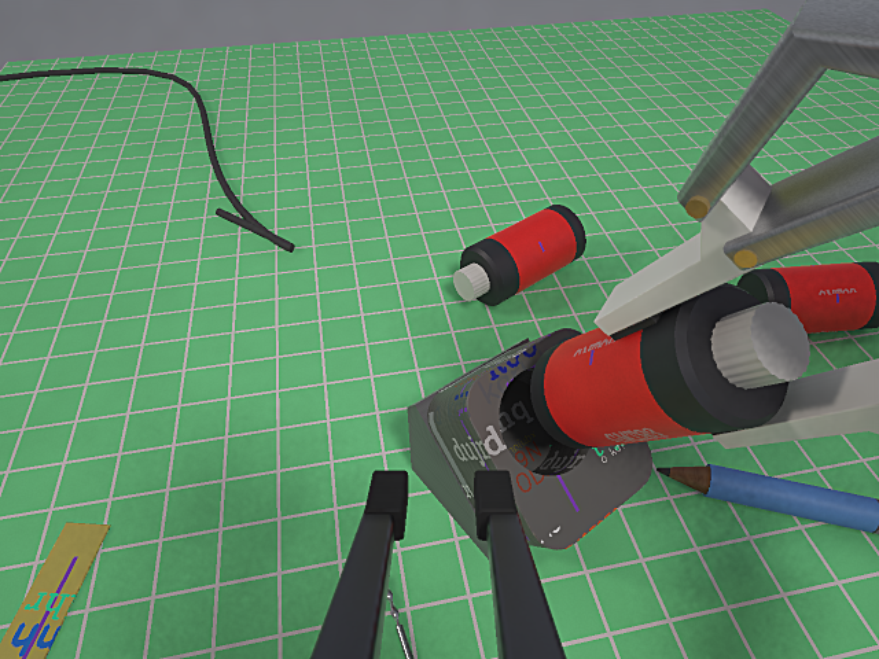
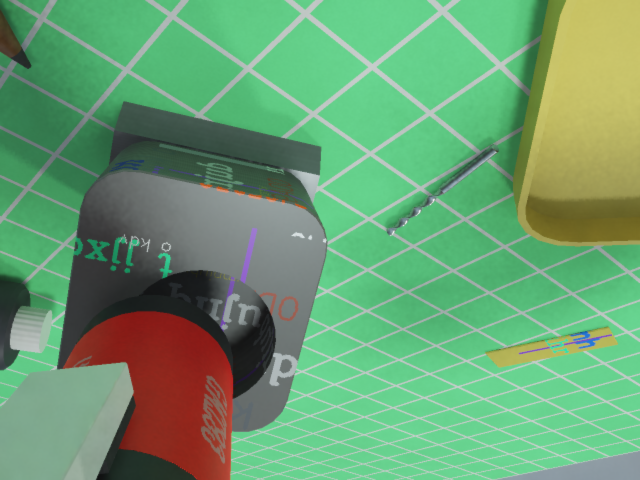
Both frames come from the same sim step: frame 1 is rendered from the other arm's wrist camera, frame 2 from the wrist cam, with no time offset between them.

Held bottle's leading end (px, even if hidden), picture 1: (573, 395)
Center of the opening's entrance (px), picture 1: (547, 419)
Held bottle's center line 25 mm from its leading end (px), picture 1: (617, 383)
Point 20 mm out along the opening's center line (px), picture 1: (578, 414)
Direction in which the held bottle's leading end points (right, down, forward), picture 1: [-0.38, 0.25, 0.89]
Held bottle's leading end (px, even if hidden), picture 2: (155, 362)
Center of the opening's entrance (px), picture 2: (200, 340)
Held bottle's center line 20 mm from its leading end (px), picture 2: (144, 407)
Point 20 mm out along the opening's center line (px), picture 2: (196, 380)
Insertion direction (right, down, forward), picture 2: [-0.14, -0.32, 0.94]
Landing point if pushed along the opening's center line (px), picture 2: (159, 347)
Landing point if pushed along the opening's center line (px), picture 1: (562, 398)
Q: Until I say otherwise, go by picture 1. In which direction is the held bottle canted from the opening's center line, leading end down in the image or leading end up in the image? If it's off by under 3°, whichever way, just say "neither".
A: neither
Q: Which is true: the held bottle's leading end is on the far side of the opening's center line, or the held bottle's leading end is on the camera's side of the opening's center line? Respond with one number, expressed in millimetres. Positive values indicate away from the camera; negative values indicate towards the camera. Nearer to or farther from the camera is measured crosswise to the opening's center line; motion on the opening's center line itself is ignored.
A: 8.4
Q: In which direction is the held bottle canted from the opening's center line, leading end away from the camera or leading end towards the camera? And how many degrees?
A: 1° towards
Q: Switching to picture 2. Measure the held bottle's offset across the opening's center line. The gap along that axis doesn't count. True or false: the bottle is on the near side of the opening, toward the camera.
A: False
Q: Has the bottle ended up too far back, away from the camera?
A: Yes
